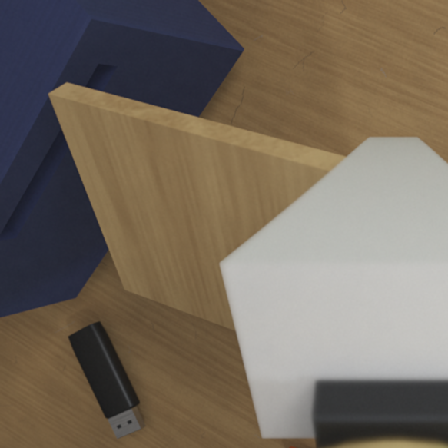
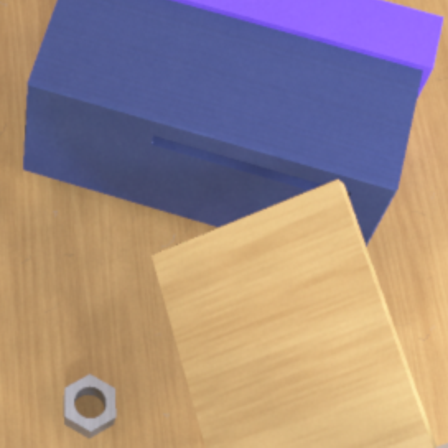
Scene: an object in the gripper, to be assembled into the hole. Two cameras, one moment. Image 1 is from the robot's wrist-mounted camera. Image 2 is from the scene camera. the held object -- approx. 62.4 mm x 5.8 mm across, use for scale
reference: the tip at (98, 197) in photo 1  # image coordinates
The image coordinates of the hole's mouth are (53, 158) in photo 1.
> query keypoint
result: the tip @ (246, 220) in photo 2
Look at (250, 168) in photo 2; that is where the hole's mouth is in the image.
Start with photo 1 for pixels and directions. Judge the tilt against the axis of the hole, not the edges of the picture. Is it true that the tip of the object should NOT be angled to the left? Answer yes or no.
yes
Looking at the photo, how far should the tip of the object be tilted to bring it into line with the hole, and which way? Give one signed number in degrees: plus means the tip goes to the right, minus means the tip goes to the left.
24°
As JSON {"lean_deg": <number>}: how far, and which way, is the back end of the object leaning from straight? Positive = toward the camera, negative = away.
{"lean_deg": 19}
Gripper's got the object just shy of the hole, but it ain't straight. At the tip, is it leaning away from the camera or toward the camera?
Away
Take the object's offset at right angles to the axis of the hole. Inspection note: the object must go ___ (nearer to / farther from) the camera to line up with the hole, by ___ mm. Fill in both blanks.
Farther from, 2.1 mm
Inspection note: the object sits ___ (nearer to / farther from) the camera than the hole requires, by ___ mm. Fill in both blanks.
Nearer to, 2.1 mm
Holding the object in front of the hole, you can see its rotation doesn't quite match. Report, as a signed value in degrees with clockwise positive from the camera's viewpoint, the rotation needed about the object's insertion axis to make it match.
+30 degrees
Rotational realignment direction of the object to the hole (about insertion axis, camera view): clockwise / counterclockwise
clockwise
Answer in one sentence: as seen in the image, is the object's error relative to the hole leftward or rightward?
Its error is rightward.
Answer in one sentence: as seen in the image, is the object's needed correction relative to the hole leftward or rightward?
Its needed correction is leftward.
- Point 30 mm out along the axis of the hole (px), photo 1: (124, 238)
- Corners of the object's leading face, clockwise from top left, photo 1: (47, 93), (66, 82), (137, 277), (124, 289)
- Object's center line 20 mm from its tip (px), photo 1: (159, 217)
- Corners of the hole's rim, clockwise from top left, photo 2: (153, 135), (351, 192), (347, 201), (151, 144)
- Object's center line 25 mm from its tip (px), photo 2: (270, 296)
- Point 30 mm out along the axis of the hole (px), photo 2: (227, 254)
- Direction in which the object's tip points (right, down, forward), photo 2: [-0.23, -0.85, 0.47]
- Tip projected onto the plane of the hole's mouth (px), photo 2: (259, 170)
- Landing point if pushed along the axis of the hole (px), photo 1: (56, 150)
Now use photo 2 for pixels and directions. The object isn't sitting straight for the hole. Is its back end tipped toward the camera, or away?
Away
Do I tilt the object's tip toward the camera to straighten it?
No.
